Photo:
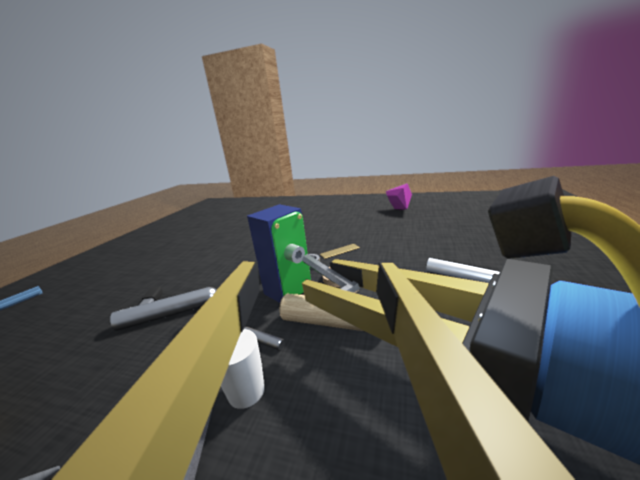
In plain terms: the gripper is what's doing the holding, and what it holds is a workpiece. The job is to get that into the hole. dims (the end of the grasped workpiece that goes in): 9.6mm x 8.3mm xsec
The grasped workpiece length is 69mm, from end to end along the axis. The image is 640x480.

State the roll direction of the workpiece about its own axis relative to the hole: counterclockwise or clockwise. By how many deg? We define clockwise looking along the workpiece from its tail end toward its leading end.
Can't tell exactly from this view: somewhere between 28 deg clockwise and 7 deg counterclockwise. A closer look or another angle would help.

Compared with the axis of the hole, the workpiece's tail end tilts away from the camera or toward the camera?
toward

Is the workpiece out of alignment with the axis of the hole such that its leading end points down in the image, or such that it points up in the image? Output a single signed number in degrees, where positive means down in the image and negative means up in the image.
-10

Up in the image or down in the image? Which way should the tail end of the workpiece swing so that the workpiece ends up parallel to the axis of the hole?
up

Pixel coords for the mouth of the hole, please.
[298, 255]

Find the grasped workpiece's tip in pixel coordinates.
[305, 258]

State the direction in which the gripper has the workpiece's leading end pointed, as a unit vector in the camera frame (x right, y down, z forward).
[-0.64, -0.35, 0.69]

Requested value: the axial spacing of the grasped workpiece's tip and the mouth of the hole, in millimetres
7 mm

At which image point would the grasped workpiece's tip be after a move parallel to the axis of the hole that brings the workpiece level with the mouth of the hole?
[300, 256]
